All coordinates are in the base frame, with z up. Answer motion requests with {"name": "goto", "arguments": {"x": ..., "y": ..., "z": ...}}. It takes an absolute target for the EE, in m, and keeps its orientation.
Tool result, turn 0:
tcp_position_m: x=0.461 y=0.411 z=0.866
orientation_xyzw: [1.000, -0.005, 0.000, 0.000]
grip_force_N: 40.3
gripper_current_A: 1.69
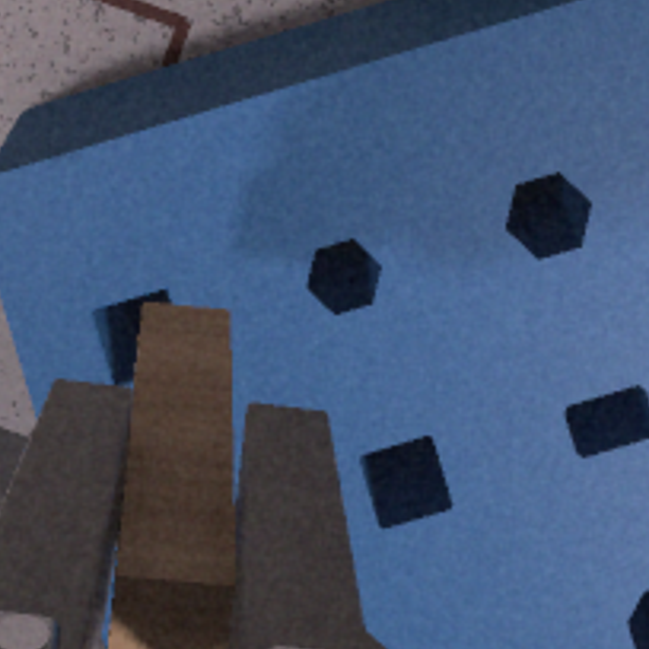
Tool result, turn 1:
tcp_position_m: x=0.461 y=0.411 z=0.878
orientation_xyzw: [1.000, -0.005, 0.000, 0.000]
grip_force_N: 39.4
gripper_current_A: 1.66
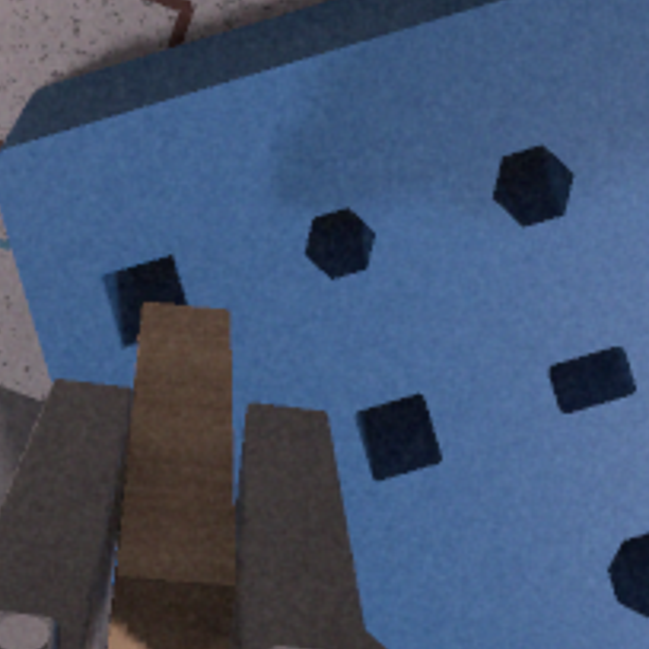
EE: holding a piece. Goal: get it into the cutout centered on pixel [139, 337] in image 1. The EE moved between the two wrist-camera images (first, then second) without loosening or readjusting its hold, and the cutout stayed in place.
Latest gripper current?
1.66 A

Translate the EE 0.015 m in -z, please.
{"name": "goto", "arguments": {"x": 0.461, "y": 0.411, "z": 0.863}}
